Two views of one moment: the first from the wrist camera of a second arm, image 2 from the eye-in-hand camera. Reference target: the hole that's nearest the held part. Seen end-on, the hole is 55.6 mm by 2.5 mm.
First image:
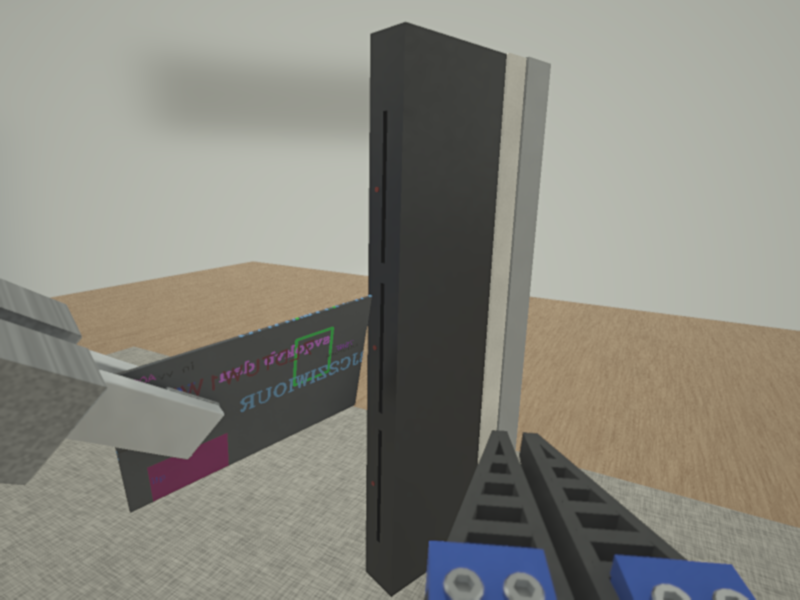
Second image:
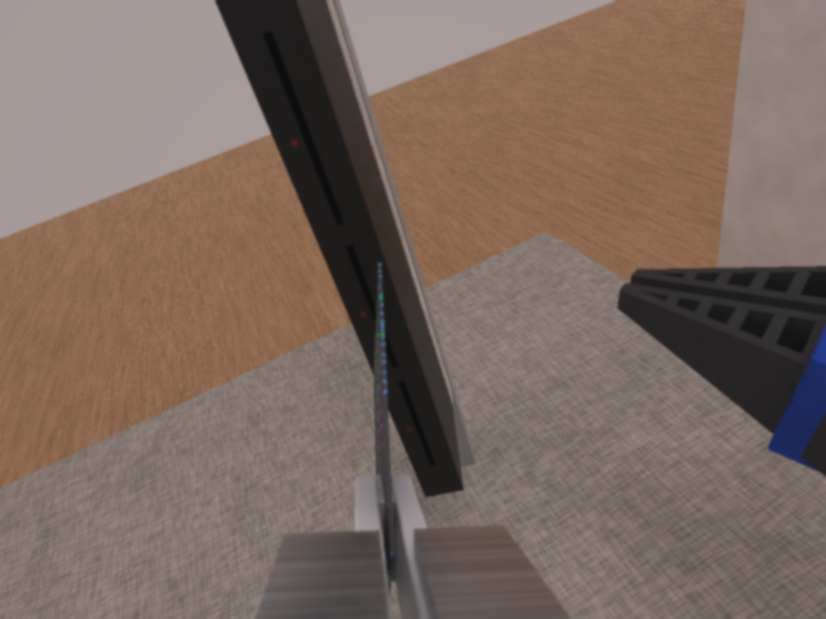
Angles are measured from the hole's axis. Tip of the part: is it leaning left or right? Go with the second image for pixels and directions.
Left.
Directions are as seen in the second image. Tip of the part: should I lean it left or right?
Right.
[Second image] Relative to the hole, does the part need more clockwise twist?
No.
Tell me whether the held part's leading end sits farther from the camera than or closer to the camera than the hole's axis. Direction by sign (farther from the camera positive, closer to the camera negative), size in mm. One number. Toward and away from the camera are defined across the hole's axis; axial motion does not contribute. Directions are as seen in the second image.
-2
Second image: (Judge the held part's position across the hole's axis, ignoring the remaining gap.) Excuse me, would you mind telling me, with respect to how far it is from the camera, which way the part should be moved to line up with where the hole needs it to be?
Farther from the camera
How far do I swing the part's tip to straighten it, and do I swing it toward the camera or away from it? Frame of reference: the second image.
6°, away from the camera
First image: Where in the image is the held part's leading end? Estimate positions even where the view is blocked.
(362, 353)
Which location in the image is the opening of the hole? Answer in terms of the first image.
(381, 350)
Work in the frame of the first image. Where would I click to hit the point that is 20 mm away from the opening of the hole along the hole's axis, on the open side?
(340, 361)
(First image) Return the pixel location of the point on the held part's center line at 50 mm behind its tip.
(240, 403)
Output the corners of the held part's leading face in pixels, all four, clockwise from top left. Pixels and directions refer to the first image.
(370, 297), (371, 299), (356, 402), (354, 401)
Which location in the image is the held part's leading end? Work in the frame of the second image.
(376, 326)
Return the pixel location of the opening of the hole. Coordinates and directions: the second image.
(374, 311)
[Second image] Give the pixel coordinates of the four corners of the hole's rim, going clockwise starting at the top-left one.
(345, 246), (352, 244), (398, 366), (392, 368)
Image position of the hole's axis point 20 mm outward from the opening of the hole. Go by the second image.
(372, 348)
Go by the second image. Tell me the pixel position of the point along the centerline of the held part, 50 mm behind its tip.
(381, 458)
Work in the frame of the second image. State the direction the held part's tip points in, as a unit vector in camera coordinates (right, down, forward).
[-0.07, -0.67, 0.74]
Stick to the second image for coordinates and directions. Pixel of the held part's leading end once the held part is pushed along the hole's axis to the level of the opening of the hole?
(377, 308)
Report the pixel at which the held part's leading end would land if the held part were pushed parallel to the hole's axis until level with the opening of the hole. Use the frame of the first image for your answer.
(383, 348)
